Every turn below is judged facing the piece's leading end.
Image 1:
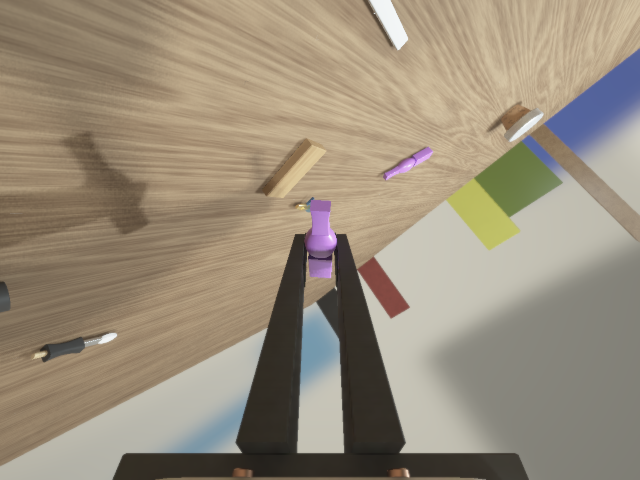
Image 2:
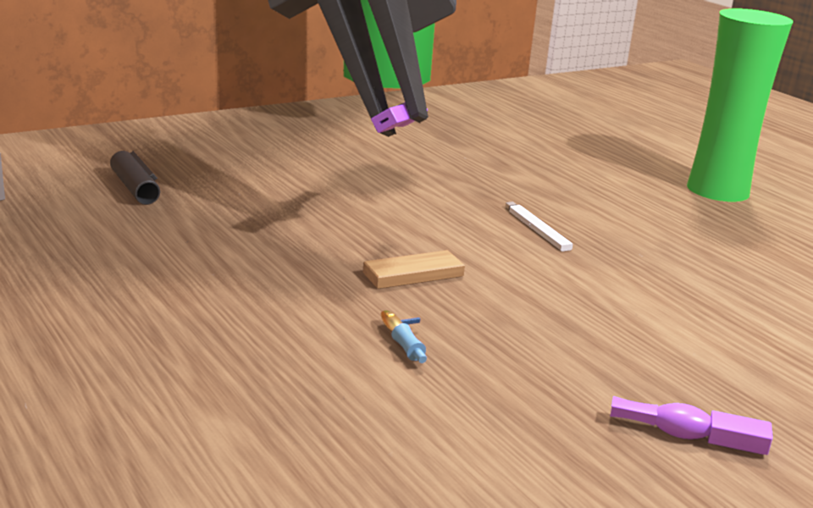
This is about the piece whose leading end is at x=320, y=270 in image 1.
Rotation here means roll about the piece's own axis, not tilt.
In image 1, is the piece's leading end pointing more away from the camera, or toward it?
Away

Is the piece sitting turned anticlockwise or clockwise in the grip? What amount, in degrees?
Anticlockwise, 4°
